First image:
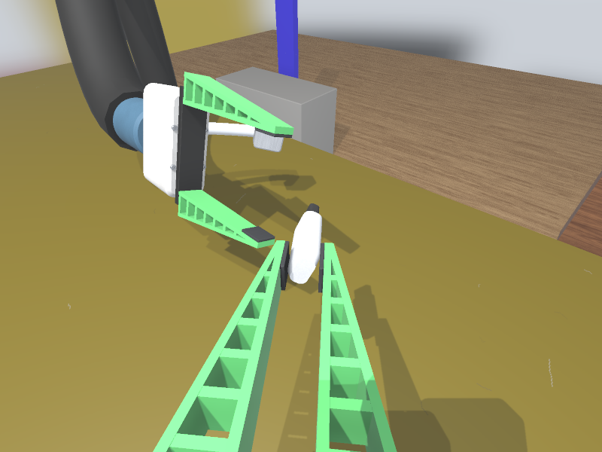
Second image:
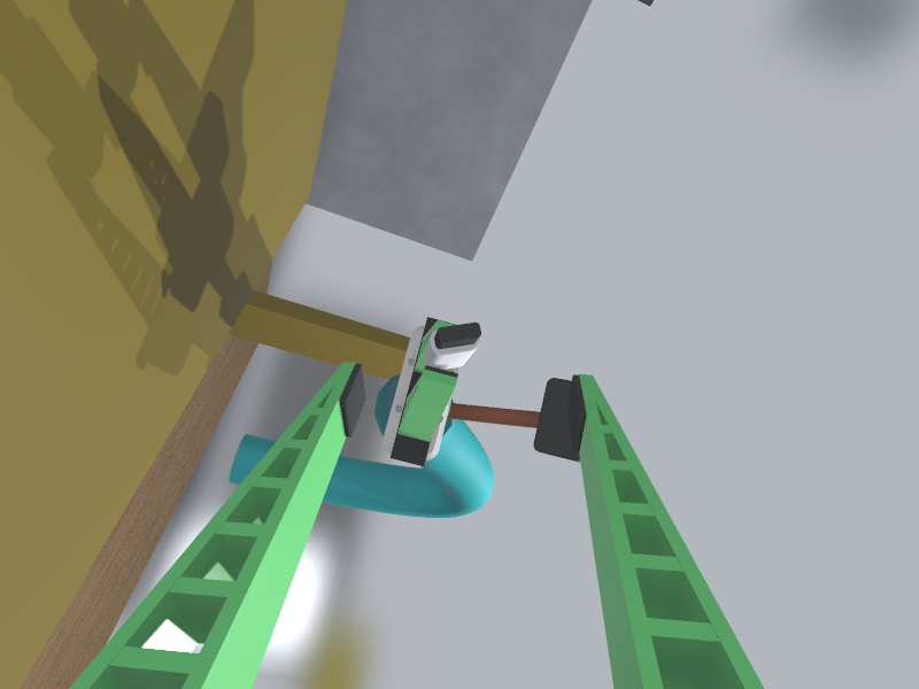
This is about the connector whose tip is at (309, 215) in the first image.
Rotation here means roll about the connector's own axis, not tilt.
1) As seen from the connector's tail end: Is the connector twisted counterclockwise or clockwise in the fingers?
Clockwise

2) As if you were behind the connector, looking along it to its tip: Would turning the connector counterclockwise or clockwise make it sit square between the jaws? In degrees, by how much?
24 deg counterclockwise

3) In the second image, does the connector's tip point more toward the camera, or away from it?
Toward

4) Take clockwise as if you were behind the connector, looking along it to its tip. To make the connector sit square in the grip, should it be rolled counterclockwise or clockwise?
Counterclockwise

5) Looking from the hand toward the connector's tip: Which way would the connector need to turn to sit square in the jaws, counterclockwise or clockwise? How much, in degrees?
24 deg counterclockwise
